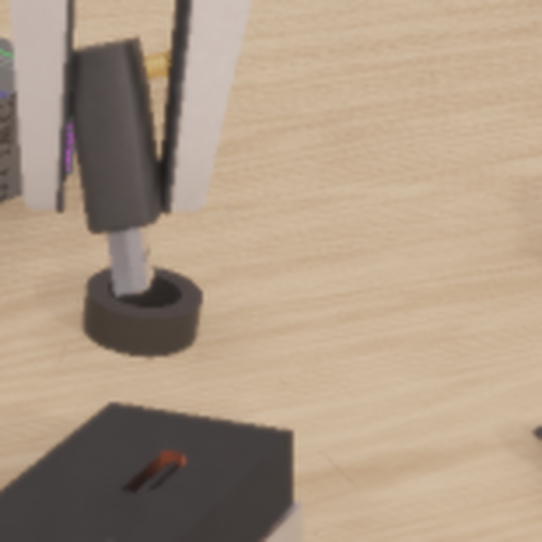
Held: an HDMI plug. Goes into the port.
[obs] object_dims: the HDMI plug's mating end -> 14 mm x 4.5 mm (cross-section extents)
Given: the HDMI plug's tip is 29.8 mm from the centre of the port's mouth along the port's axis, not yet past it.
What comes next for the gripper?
Tilt the HDMI plug's back end 5° to the right and 10° toward the viewer, pivoting on its tip. Turn it 24° clockwise, as seen from its back end. Move the HDMI plug 0.17 cm to the right. Then push it straight in.
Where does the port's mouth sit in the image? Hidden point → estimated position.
[156, 472]
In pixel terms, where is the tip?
[135, 285]
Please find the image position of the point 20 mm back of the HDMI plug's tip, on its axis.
[116, 141]
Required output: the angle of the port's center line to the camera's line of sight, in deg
64
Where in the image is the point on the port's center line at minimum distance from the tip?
[147, 284]
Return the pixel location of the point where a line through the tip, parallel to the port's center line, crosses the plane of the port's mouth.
[145, 472]
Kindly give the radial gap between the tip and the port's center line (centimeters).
0.17
